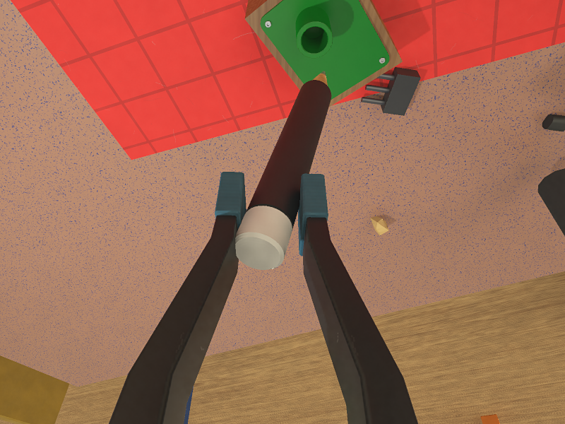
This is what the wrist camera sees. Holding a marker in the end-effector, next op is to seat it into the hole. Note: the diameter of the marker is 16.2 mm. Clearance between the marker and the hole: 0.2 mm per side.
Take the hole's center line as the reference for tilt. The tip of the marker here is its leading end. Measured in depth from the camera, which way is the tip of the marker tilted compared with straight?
Away from the camera

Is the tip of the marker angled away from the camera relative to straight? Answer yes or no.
yes

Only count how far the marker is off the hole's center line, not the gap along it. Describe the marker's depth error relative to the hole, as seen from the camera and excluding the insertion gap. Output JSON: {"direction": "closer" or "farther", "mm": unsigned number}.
{"direction": "farther", "mm": 1.6}

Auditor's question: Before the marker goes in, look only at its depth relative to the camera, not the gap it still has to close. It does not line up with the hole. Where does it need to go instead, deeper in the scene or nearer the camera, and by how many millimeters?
Nearer the camera, 1.6 mm

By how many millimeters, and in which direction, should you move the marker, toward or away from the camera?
1.6 mm toward the camera

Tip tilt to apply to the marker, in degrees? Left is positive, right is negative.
+12°

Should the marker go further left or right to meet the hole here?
left
